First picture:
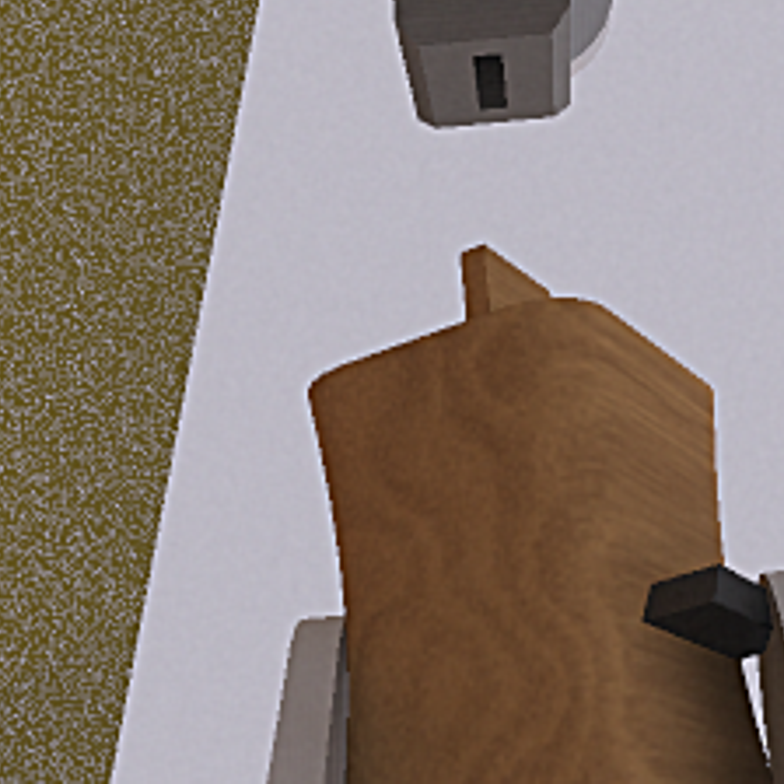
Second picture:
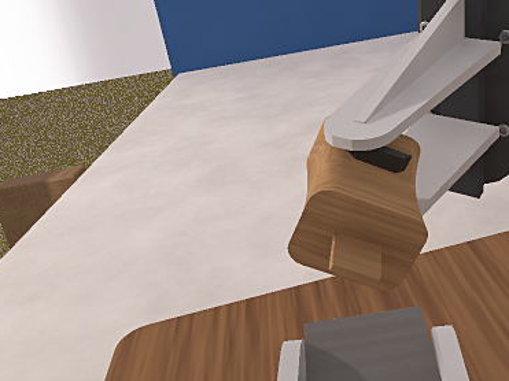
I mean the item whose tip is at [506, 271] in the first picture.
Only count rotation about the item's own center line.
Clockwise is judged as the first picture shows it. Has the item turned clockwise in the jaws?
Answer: no
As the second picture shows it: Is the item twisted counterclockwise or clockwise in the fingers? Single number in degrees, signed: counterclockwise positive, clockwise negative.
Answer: -26
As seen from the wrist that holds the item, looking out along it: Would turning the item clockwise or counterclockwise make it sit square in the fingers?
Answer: clockwise
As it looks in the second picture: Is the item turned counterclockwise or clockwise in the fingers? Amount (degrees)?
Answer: 26° clockwise
